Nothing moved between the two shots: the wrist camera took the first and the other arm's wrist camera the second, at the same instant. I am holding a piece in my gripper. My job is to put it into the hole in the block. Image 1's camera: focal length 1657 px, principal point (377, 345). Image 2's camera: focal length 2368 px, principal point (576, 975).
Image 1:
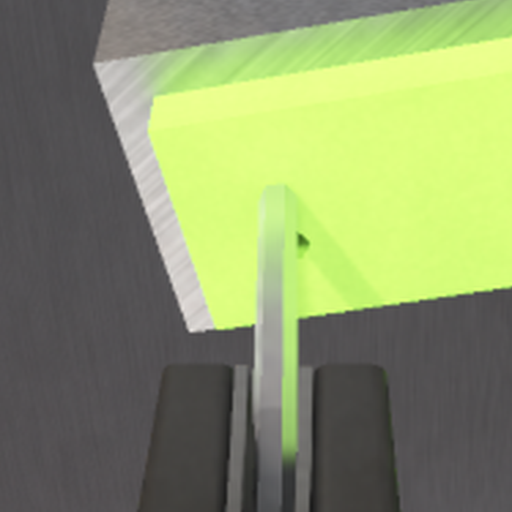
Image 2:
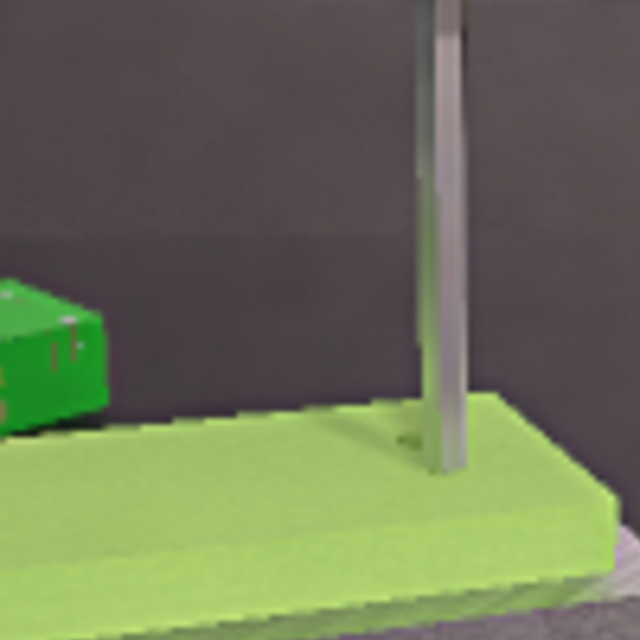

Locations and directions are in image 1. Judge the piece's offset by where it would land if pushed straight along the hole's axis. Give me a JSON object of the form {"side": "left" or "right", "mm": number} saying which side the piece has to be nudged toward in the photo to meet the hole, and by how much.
{"side": "right", "mm": 1.3}
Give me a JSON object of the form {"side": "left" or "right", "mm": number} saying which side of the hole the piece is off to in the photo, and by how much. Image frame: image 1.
{"side": "left", "mm": 1.3}
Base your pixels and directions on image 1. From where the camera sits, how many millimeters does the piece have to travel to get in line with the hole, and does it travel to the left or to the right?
1.3 mm, to the right
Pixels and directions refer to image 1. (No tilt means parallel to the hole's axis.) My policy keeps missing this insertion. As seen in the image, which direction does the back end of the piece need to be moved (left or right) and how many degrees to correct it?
Left, 2 degrees
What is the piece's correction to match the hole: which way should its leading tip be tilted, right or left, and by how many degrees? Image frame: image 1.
Right, 2 degrees
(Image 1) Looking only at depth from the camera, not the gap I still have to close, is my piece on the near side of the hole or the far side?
It's on the near side.
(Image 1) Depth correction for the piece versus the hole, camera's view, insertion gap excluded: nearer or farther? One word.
farther
